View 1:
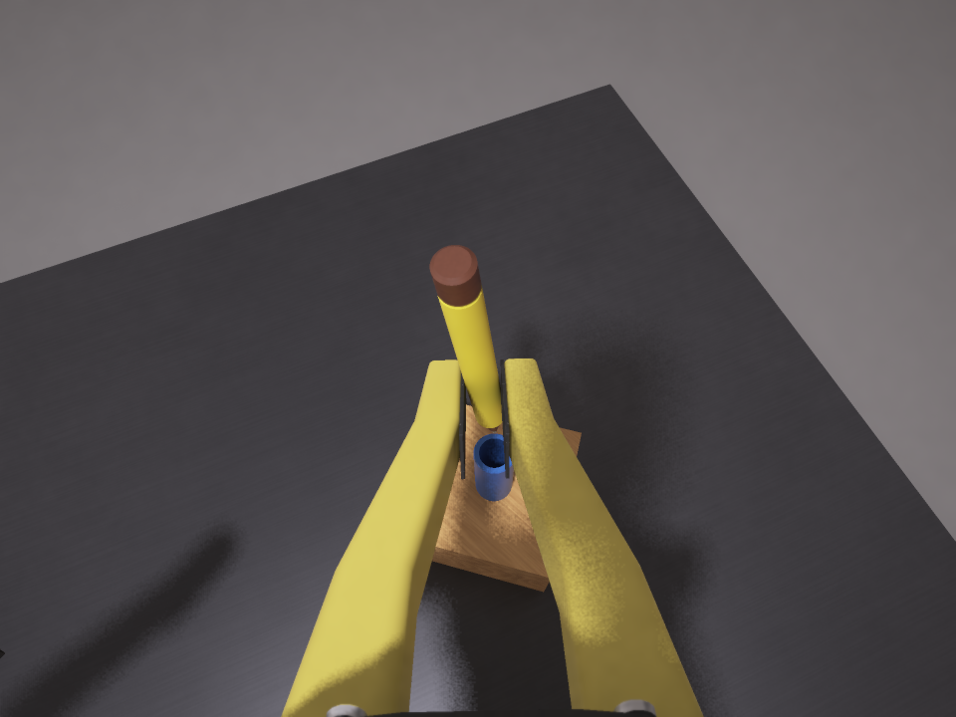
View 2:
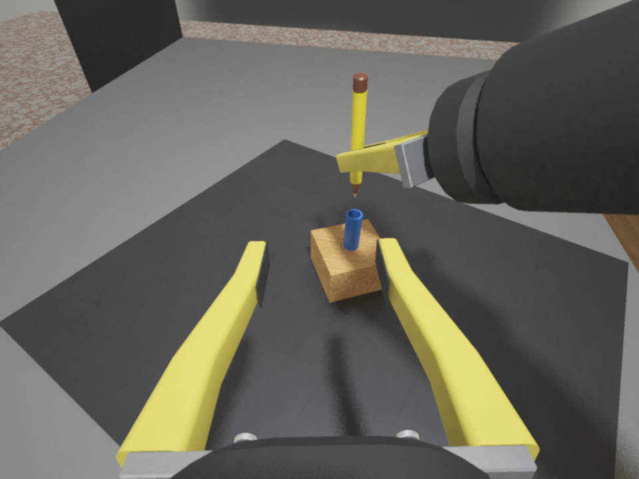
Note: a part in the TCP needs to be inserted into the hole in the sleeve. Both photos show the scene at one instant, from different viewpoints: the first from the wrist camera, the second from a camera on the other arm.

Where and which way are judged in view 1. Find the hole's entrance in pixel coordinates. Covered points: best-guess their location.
(494, 453)
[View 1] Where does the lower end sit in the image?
(494, 432)
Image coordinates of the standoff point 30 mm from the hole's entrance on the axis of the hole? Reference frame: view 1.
(495, 421)
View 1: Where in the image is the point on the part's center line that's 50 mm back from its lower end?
(479, 368)
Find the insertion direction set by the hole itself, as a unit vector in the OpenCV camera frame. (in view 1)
[0.02, 0.45, 0.89]
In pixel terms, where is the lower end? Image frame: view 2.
(355, 197)
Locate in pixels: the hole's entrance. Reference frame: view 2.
(354, 214)
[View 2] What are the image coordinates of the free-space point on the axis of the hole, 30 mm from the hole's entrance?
(357, 184)
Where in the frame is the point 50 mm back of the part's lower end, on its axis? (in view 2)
(357, 143)
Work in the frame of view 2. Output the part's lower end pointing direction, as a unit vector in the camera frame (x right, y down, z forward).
[0.04, 0.67, 0.74]
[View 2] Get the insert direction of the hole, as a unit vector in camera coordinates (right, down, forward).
[-0.02, 0.73, 0.69]
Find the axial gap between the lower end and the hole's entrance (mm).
17 mm
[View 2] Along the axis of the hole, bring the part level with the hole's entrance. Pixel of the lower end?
(353, 213)
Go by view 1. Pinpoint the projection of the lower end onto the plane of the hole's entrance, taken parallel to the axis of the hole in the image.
(494, 449)
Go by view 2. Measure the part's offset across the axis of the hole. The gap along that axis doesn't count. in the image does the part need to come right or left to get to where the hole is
right
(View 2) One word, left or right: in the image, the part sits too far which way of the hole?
left
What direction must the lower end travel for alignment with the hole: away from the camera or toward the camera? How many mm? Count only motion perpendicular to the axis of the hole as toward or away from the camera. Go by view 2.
Toward, 1 mm
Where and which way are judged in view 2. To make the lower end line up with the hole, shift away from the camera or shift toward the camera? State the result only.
Toward
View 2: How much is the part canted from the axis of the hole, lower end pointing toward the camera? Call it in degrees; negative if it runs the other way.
-5
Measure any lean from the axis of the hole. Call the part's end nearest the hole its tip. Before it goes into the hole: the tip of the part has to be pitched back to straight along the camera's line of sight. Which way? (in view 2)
Toward the lens
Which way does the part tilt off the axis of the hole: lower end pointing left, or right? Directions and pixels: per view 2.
Right
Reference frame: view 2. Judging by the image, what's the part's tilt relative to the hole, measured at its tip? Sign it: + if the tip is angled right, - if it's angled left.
3°
